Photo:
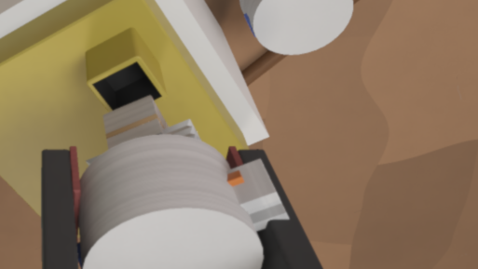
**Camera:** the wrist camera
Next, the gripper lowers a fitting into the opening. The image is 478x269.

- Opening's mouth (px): [127, 90]
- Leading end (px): [136, 121]
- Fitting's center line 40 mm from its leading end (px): [163, 232]
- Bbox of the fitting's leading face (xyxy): [104, 95, 168, 146]
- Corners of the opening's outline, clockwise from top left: [91, 84], [137, 61], [162, 96], [118, 117]
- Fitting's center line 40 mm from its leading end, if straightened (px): [154, 233]
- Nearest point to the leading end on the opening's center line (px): [130, 109]
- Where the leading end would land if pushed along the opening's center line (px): [133, 102]

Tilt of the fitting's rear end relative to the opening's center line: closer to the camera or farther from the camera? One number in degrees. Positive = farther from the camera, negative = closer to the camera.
0.0

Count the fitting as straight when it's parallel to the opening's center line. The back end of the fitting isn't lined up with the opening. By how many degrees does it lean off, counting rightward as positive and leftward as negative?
+2.9°

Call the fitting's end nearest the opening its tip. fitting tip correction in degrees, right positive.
2.9

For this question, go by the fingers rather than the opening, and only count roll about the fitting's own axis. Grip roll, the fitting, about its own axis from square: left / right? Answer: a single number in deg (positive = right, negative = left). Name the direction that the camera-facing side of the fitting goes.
-29.2

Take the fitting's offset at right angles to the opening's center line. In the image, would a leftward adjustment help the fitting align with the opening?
Yes

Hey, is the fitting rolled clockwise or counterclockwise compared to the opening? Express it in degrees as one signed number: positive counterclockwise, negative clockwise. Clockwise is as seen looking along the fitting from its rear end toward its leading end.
-5.7

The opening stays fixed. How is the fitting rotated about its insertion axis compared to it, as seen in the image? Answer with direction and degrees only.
clockwise 5.7 degrees

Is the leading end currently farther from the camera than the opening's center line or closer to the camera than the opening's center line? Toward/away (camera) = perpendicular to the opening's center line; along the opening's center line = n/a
Farther
